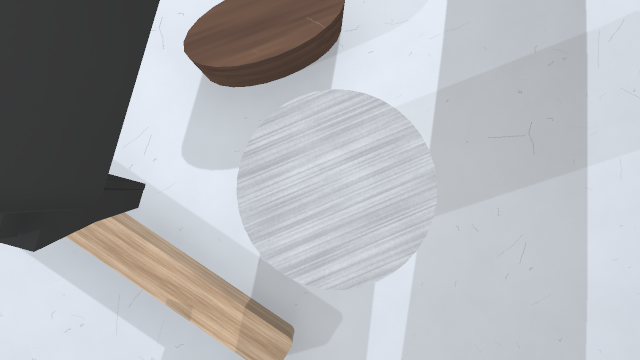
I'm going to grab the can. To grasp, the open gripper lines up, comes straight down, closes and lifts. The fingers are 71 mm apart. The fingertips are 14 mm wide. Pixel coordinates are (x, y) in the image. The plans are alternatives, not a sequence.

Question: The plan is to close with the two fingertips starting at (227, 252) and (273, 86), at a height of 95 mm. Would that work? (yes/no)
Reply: no

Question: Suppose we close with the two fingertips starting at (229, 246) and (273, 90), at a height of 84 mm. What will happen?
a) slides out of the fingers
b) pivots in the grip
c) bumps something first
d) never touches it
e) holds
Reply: a
